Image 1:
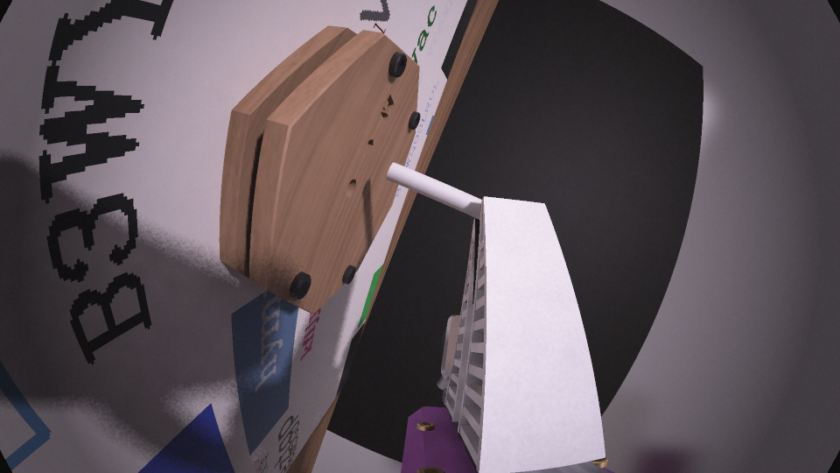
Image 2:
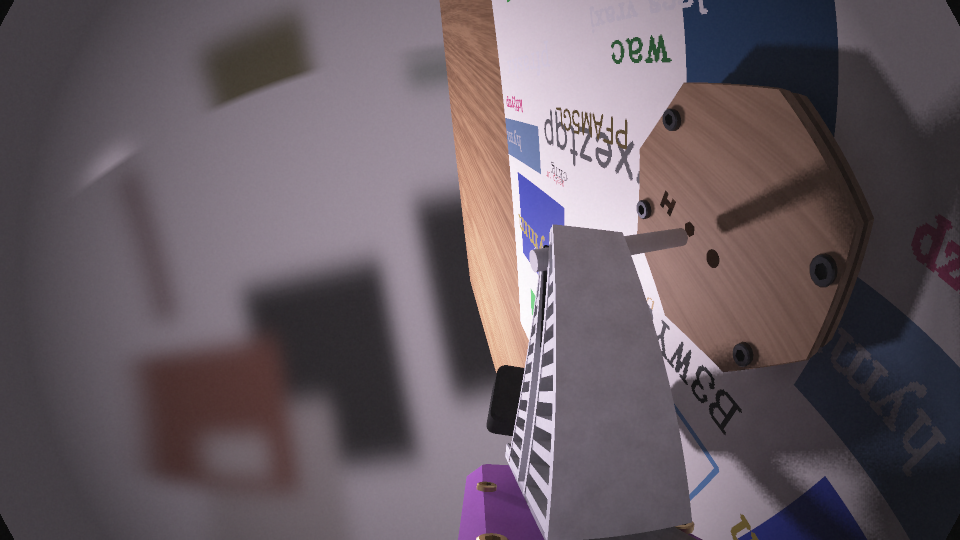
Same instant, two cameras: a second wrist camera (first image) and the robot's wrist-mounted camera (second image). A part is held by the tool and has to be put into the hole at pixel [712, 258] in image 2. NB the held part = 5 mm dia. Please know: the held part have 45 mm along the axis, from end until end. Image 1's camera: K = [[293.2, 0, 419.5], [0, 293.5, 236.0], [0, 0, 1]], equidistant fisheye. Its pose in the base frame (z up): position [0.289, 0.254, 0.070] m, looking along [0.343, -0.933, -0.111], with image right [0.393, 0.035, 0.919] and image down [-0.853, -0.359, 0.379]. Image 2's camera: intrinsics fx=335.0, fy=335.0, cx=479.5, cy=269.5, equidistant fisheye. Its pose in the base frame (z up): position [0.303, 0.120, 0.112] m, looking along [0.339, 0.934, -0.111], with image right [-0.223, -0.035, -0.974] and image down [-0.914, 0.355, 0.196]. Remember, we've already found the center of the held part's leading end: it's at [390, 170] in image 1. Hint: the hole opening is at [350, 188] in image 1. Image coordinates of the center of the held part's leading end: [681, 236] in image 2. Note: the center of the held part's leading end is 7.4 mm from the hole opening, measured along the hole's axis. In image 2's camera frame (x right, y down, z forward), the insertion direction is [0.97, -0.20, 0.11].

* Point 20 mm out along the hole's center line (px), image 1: [421, 216]
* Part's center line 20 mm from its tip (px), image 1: [460, 200]
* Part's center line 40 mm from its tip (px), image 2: [555, 257]
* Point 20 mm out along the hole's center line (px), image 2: [660, 273]
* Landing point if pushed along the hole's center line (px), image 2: [699, 233]
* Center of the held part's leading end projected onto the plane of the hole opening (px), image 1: [365, 162]
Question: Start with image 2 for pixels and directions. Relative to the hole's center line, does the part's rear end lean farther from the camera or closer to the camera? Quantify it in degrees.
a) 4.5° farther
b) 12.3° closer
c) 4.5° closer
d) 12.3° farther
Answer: c
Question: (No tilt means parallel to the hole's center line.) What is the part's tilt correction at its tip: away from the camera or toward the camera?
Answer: The tip needs 4.5° toward the camera.
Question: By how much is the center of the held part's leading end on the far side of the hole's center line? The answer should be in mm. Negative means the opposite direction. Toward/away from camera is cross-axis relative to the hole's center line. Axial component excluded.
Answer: +3
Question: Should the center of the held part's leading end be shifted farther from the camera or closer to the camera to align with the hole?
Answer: Closer
